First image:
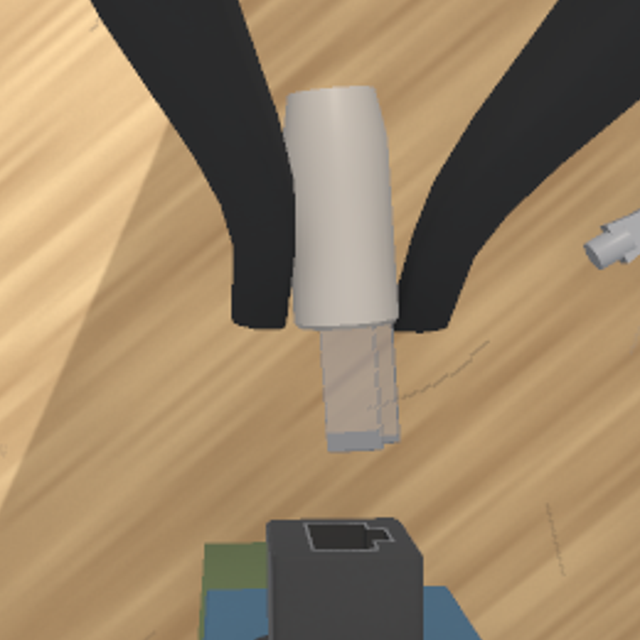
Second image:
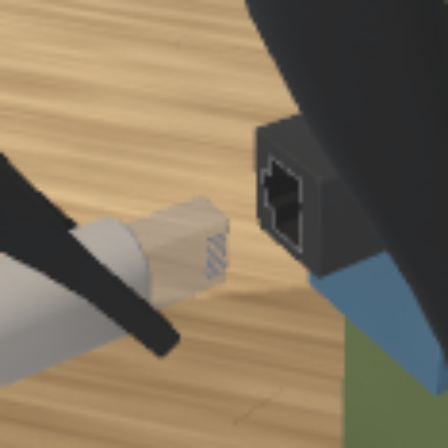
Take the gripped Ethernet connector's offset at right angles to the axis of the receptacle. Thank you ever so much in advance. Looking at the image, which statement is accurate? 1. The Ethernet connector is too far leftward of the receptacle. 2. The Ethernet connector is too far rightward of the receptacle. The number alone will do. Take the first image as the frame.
2

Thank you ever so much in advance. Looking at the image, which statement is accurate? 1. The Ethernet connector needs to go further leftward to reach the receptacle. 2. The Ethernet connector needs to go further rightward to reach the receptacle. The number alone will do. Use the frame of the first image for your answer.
1

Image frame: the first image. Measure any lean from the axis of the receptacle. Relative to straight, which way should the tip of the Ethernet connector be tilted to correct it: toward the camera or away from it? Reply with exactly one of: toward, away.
toward

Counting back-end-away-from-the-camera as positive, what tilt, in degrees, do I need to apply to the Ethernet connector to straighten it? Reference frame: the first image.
3 degrees

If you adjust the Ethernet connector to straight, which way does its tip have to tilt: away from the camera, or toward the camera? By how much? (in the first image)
Toward the camera, 3 degrees

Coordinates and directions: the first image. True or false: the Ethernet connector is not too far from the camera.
False

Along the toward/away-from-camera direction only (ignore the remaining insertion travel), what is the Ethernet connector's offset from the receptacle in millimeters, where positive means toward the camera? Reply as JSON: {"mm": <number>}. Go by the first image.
{"mm": -3.2}

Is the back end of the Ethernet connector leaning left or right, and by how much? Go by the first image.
Left, 3°
